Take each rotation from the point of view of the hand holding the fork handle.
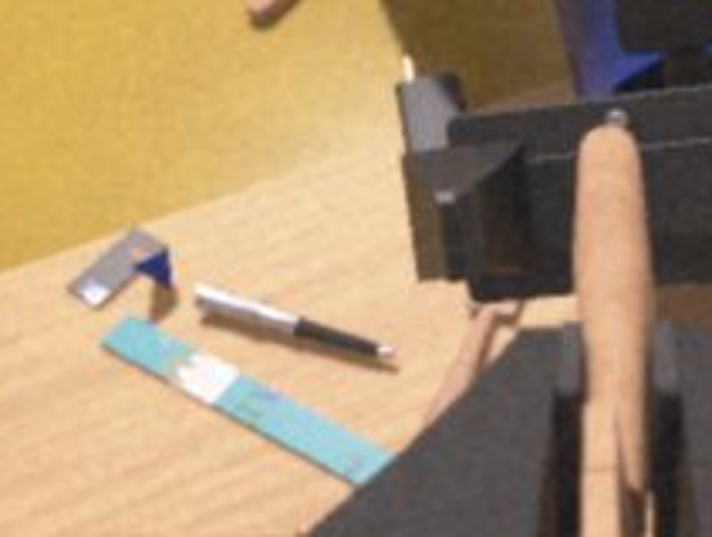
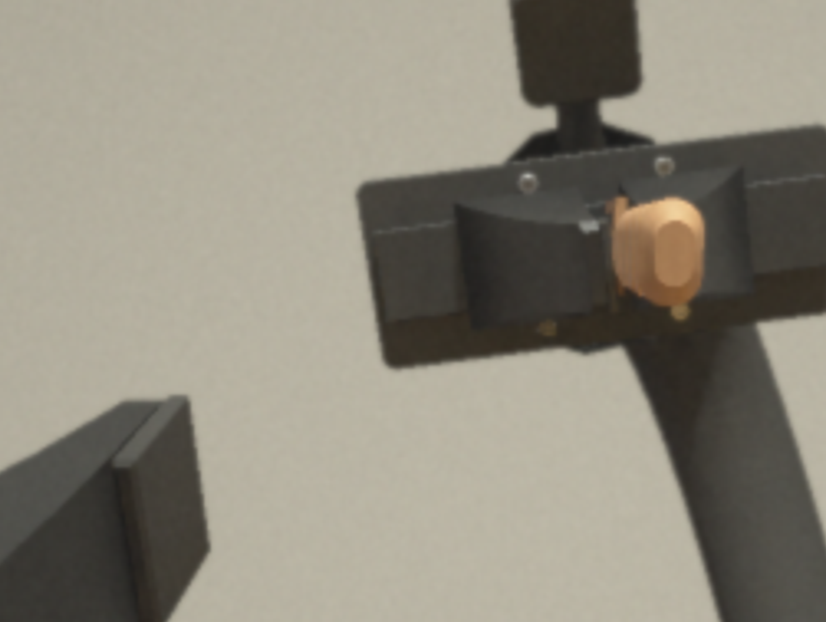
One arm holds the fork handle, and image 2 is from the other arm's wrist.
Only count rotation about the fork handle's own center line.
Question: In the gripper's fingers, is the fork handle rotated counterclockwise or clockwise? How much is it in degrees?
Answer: counterclockwise, 9°
